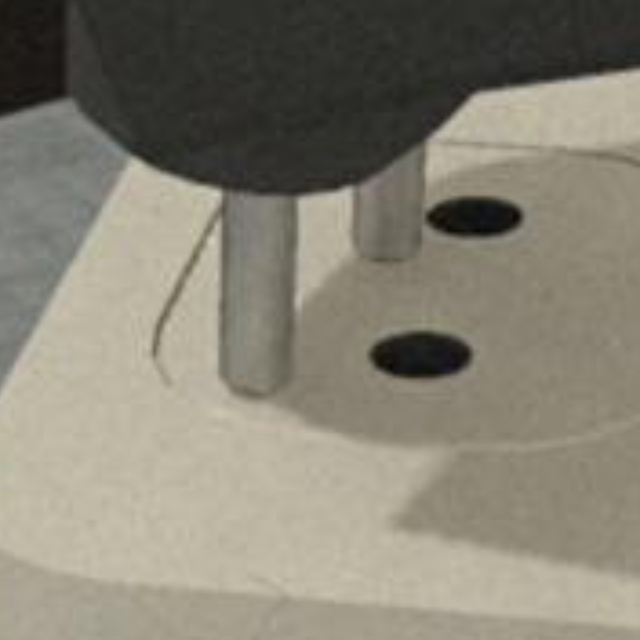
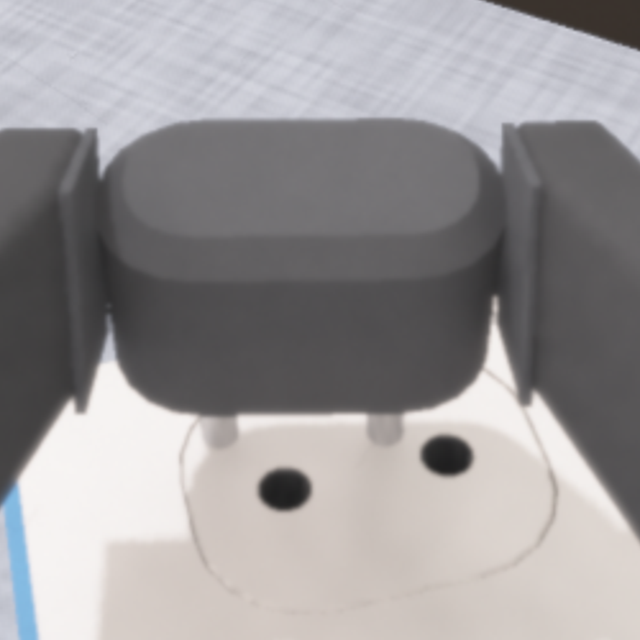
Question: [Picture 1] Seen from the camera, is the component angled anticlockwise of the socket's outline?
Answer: No
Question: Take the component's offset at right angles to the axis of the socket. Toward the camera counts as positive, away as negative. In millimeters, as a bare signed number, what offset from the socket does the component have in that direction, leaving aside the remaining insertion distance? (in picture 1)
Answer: 4
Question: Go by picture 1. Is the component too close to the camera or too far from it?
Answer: Too close
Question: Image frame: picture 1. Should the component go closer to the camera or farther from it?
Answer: Farther
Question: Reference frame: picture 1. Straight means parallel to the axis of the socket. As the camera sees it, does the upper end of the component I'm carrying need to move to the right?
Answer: No
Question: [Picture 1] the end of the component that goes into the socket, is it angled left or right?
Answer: left
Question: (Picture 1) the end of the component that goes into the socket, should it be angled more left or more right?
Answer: right
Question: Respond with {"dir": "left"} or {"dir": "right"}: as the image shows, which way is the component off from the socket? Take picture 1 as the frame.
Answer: {"dir": "left"}
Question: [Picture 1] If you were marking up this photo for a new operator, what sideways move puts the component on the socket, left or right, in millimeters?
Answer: Right, 8 mm
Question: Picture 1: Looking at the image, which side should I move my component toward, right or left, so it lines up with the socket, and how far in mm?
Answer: Right, 8 mm
